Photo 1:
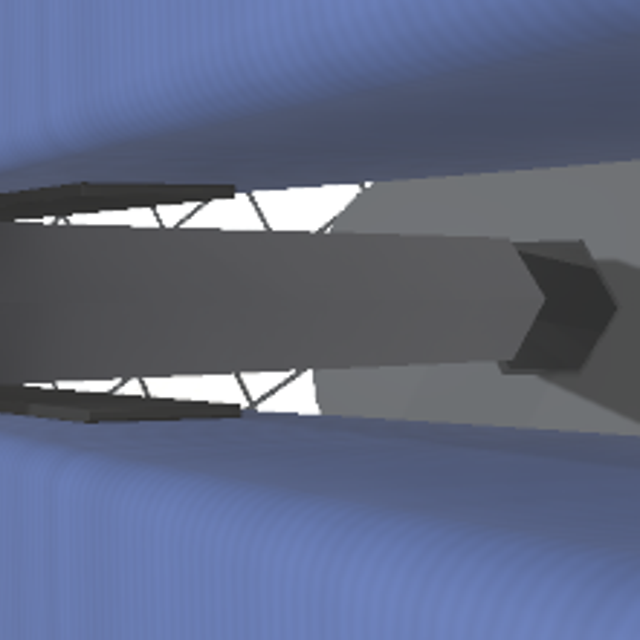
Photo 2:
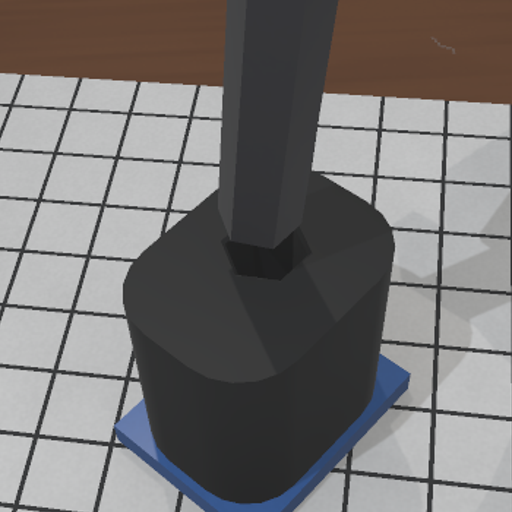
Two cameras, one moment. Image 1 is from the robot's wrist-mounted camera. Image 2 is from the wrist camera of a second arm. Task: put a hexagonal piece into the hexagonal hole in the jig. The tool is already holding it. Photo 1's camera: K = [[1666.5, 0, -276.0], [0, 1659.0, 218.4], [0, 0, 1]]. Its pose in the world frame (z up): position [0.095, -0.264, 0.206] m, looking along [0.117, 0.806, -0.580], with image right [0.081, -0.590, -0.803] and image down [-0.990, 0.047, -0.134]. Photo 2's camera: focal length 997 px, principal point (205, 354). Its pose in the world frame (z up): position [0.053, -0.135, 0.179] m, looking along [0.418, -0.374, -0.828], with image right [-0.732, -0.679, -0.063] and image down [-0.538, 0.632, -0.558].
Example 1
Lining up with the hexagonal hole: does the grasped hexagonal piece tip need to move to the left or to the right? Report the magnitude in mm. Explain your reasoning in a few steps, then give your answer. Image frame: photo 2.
Tip at (259, 217), hexagonal hole at (266, 247)
Gap along the axis ≈ 6.8 mm
Pushed straight in, it lands at (260, 252)
Its miss has a component of 6.2 px to the left
Scale that way ≈ 7.76 px/mm
Offset = 6.2 / 7.76 = 0.8 mm
So: Right, 0.8 mm
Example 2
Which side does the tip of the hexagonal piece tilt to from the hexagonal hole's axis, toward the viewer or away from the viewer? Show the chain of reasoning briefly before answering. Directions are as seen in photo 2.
Tip at (259, 217)
30 mm back along its center line: (278, 28)
If it were straight, that would be at (253, 12)
The difference has a component of 15.0 px toward the viewer
At about 6.58 px/mm, that's 15.0 / 6.58 = 2.3 mm
Its rear end leans asin(2.3 / 30) = 4° that way, so its tip points away from the viewer
So: Away
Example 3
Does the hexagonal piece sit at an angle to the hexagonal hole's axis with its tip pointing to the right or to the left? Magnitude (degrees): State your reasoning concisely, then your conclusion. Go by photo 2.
Tip at (259, 217)
30 mm back along its center line: (278, 28)
If it were straight, that would be at (253, 12)
The difference has a component of 24.7 px to the right
At about 10.25 px/mm, that's 24.7 / 10.25 = 2.4 mm
Its rear end leans asin(2.4 / 30) = 5° that way, so its tip points to the left
So: Left, 5°
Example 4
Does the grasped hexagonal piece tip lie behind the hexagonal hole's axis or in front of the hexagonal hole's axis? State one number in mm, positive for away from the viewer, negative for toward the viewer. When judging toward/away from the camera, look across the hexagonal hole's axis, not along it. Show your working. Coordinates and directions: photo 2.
Photo 2: tip at (259, 217), hexagonal hole at (266, 247)
Photo 1: tip at (479, 299), hexagonal hole at (542, 308)
Let g be the gap along the axis, d the offset away from photo 2's camera, and s the offset to the right in photo 2
s ≈ -0.8 mm
In photo 2 it looks 3.7 mm out along the axis: 0.64 g + 0.77 d = 3.7
In photo 1 it looks 4.3 mm out along the axis: 0.47 g - 0.53 d - 0.71 s = 4.3
Solving: g = 6.9 mm, d = -0.9 mm
So: -0.9
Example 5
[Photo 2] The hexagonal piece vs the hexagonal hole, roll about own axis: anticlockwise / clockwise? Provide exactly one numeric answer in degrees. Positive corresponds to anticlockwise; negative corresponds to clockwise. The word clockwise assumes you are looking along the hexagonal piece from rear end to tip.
0
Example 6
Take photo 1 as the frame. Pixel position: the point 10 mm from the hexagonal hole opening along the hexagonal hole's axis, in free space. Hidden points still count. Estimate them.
(471, 294)
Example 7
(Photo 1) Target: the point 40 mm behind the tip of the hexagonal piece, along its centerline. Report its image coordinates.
(124, 302)
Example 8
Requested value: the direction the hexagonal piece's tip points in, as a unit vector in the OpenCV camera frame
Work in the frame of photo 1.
[0.81, 0.02, 0.59]
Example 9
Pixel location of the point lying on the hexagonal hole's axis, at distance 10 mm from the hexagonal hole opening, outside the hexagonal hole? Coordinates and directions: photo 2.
(265, 193)
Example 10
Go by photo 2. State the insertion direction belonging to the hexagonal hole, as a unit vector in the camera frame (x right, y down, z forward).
[0.06, 0.56, 0.83]
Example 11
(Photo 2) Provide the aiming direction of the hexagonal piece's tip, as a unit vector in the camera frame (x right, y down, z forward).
[-0.02, 0.49, 0.87]
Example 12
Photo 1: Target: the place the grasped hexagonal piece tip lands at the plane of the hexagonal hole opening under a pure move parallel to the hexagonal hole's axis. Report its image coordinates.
(526, 308)
